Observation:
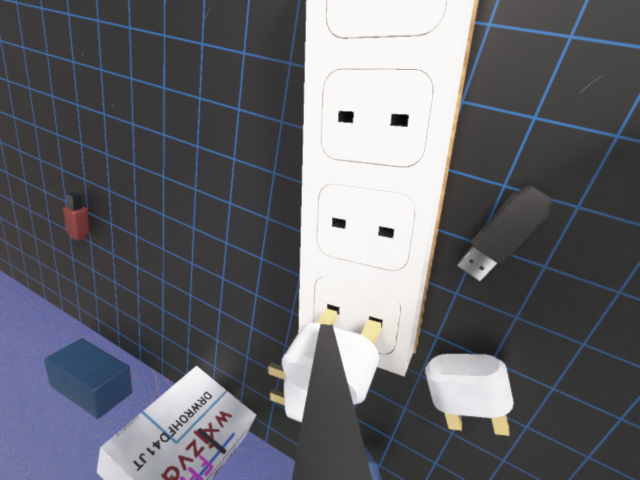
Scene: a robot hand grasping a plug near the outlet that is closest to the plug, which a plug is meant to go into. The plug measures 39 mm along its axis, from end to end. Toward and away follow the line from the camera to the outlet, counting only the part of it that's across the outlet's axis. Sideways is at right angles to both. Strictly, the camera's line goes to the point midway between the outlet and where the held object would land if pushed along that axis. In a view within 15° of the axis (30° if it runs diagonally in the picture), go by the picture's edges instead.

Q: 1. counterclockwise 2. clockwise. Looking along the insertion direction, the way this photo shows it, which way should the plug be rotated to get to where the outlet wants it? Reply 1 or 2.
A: 2
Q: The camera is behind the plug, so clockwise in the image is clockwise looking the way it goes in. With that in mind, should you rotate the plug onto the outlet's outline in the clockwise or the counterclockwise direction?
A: Rotate it in the clockwise direction.
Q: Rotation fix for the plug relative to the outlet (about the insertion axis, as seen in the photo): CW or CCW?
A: CW
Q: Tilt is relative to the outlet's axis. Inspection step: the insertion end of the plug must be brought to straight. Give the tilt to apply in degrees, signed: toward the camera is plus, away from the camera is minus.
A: -11°
